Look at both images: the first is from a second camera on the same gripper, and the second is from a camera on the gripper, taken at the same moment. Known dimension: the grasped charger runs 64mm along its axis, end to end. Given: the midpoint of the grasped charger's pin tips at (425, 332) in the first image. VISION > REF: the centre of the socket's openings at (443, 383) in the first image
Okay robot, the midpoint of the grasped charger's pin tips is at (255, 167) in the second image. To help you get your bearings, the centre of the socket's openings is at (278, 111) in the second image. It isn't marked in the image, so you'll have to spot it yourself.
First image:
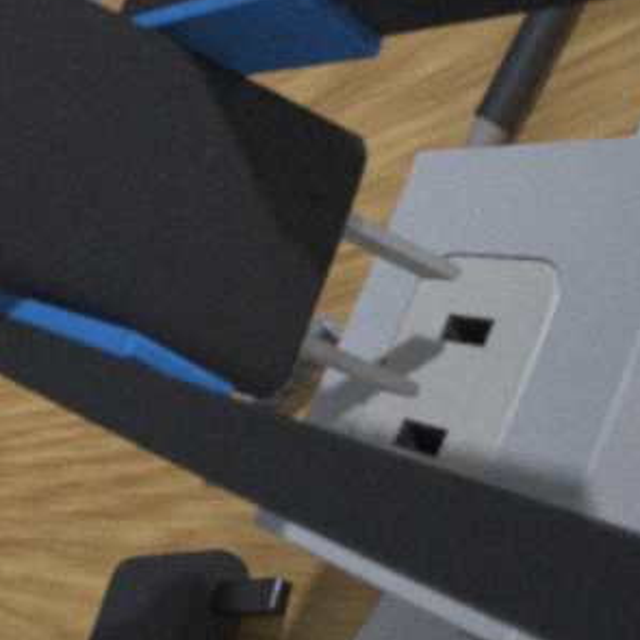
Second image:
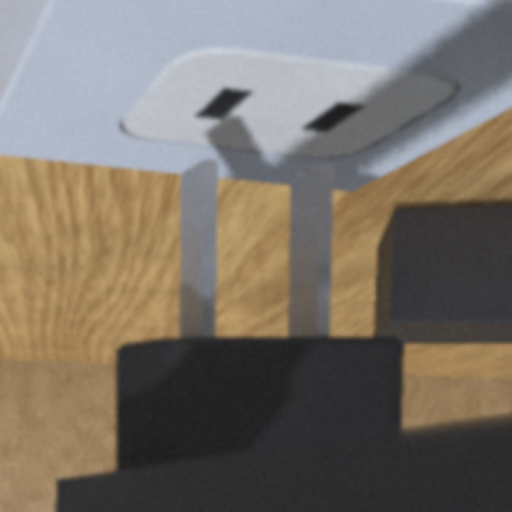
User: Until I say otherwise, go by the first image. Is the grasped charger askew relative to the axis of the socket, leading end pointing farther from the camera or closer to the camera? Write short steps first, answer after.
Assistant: Leading end at (425, 332)
30 mm back along its center line: (191, 221)
If it were straight, that would be at (212, 199)
The difference has a component of 9.2 px farther from the camera
At about 4.37 px/mm, that's 9.2 / 4.37 = 2.1 mm
Its rear end leans asin(2.1 / 30) = 4° that way, so its leading end points closer to the camera
=> closer

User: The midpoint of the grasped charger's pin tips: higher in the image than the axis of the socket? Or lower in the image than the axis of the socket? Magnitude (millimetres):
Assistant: higher, 3.6 mm

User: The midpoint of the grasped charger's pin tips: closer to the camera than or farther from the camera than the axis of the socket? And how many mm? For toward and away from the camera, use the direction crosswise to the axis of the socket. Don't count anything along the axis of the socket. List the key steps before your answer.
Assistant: The first image: leading end at (425, 332), socket at (443, 383)
The second image: leading end at (255, 167), socket at (278, 111)
Let g be the gap along the axis, d the offset away from the first image's camera, and s the offset downward in the first image
s ≈ -3.6 mm
In the first image it looks 4.6 mm out along the axis: 0.77 g + 0.64 d + 0.01 s = 4.6
In the second image it looks -2.0 mm across the axis (right is positive): -0.63 d + 0.78 s = -2.0
Solving: g = 7.1 mm, d = -1.3 mm
=> closer, 1.3 mm

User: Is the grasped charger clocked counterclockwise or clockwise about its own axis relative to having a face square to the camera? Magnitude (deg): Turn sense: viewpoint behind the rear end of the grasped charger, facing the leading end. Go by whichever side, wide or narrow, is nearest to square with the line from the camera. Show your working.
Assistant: Across its leading end, its midline runs from (401, 396) to (447, 268)
Square to the camera, that would run from (395, 394) to (453, 269)
So it's rolled about 10° counterclockwise
=> counterclockwise, 10°

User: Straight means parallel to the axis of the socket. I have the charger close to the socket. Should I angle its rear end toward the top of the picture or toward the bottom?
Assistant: Top

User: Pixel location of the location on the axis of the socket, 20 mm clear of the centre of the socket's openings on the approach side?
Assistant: (317, 306)

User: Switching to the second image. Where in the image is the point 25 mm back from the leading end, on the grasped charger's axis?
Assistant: (252, 403)

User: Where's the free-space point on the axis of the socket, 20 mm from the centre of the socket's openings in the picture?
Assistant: (269, 294)

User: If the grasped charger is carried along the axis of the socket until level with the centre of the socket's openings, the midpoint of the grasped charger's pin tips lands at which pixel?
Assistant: (258, 100)

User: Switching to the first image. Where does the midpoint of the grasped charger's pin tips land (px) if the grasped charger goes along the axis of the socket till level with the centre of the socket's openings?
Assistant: (467, 358)

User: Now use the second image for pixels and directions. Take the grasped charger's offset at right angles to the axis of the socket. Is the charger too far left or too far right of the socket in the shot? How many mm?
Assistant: Left, 2.0 mm

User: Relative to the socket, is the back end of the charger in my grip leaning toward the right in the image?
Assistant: Yes

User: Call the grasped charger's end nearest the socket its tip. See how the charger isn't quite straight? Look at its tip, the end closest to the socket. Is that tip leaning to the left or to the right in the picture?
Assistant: Left
